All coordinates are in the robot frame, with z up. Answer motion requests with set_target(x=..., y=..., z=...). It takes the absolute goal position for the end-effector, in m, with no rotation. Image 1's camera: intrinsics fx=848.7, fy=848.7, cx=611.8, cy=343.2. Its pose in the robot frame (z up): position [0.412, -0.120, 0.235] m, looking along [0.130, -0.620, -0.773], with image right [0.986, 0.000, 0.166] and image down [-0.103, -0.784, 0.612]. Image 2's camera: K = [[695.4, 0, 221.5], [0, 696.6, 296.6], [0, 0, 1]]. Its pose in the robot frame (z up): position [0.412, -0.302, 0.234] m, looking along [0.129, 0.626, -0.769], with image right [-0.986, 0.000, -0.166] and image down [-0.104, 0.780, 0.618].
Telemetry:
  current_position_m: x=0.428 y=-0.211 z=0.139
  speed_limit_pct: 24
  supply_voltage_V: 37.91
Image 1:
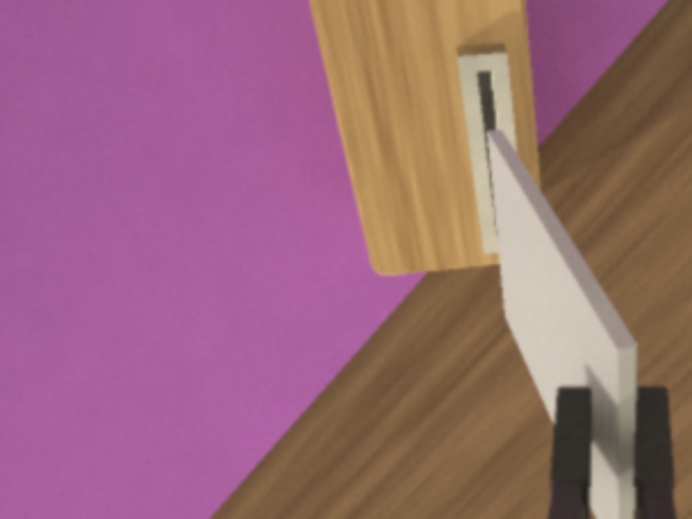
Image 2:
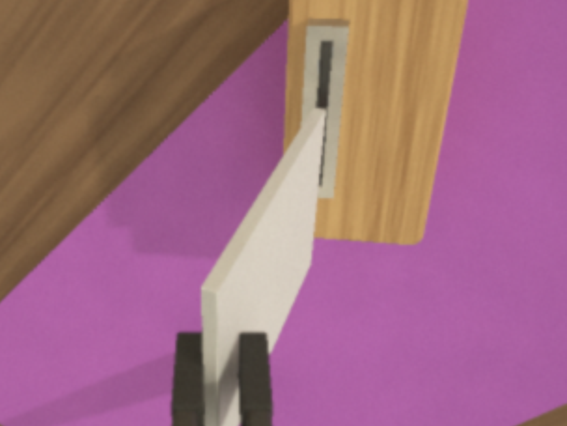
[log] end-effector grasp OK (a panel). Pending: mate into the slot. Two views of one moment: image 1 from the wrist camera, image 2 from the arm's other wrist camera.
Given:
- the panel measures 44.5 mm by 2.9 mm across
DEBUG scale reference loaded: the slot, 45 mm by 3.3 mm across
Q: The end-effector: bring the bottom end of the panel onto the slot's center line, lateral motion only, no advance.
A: set_target(x=0.428, y=-0.214, z=0.139)

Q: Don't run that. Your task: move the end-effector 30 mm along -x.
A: set_target(x=0.398, y=-0.211, z=0.139)
